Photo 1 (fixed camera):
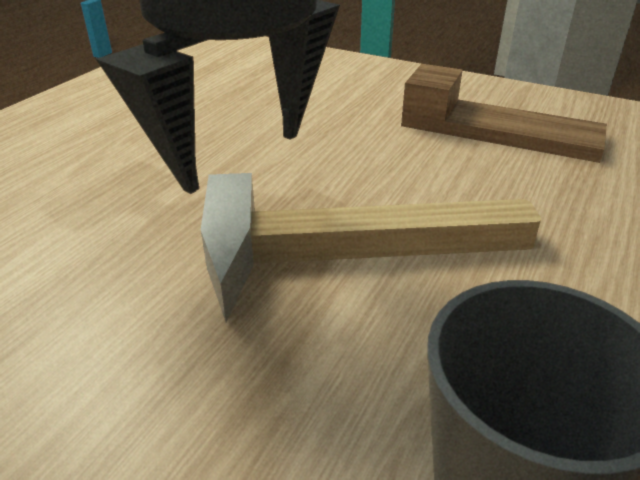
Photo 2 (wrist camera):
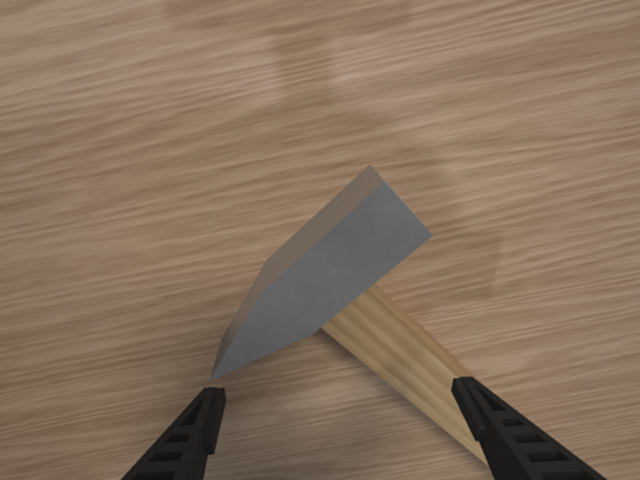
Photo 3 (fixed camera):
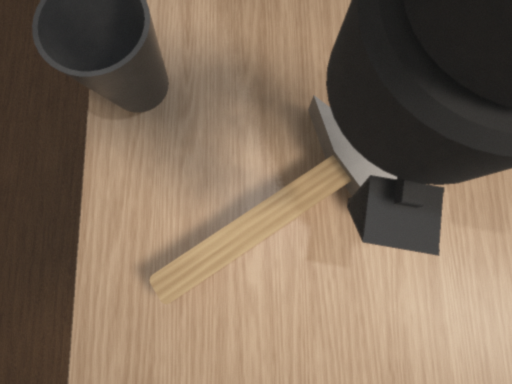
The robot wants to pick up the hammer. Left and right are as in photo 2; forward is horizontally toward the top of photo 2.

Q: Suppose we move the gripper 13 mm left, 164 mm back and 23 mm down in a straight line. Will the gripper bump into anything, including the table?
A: Yes
